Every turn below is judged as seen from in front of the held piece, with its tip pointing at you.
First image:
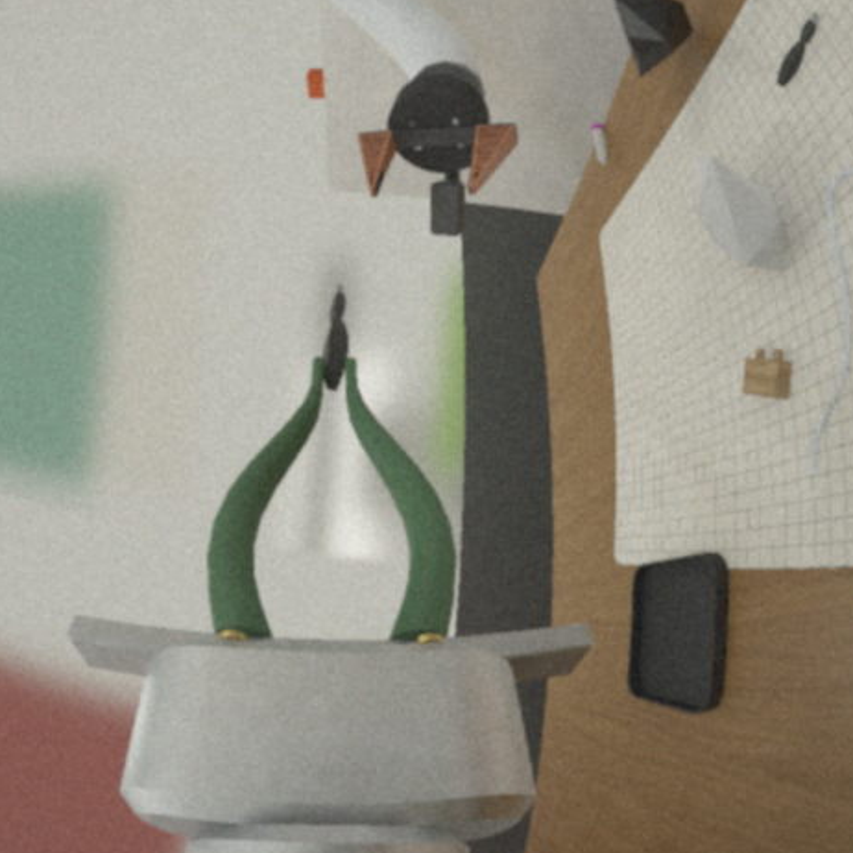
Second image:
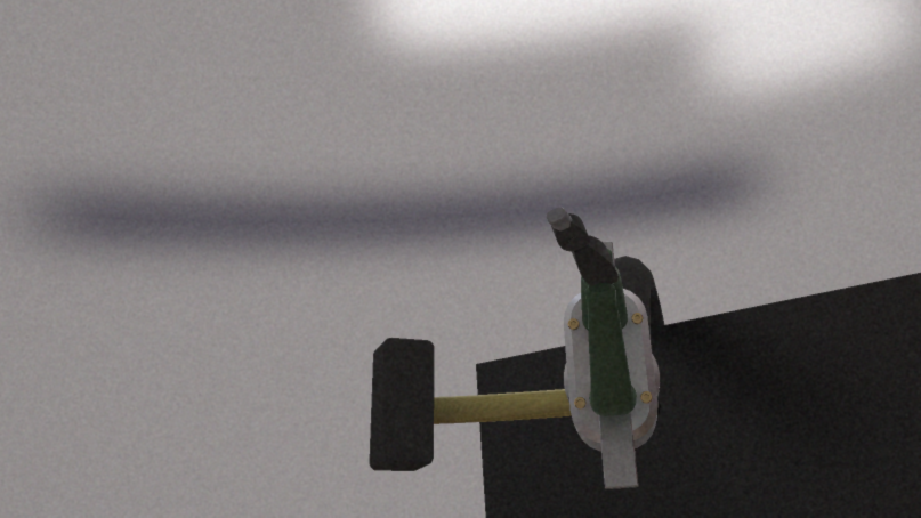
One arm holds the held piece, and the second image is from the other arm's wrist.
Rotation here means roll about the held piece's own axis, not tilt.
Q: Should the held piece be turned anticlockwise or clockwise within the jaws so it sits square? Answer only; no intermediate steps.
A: clockwise
